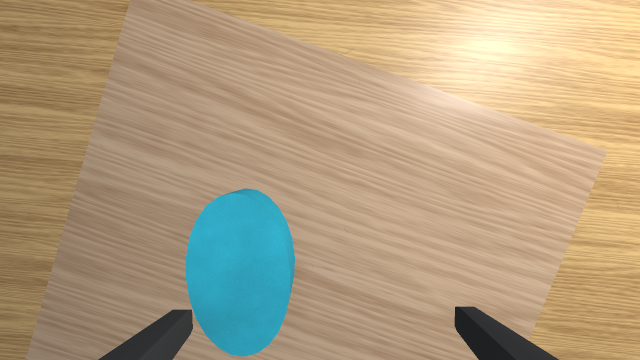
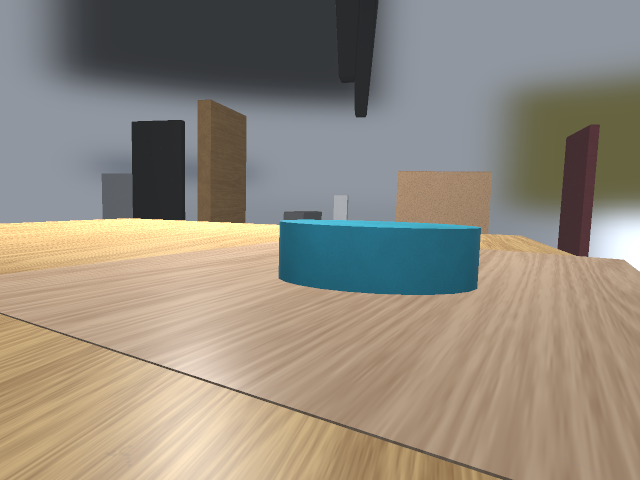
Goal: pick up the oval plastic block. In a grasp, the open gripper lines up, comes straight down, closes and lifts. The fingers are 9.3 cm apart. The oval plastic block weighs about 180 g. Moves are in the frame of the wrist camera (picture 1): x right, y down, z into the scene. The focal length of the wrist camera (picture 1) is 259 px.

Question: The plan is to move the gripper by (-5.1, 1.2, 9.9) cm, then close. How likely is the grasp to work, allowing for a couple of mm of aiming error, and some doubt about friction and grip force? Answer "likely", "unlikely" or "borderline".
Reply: likely
